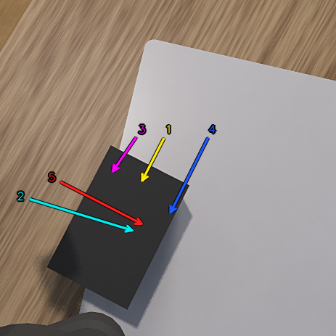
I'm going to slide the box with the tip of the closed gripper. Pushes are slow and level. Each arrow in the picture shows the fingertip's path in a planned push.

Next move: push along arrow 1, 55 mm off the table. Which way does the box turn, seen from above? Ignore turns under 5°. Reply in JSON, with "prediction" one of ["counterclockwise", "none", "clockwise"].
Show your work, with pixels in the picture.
The push goes from (163, 138) to (142, 180).
In the picture, it goes mostly down.
The center of mass is at (119, 226).
The push's line passes through the center of mass.
Pushing down, through the center of mass, slides it with almost no turn.
Answer: {"prediction": "none"}
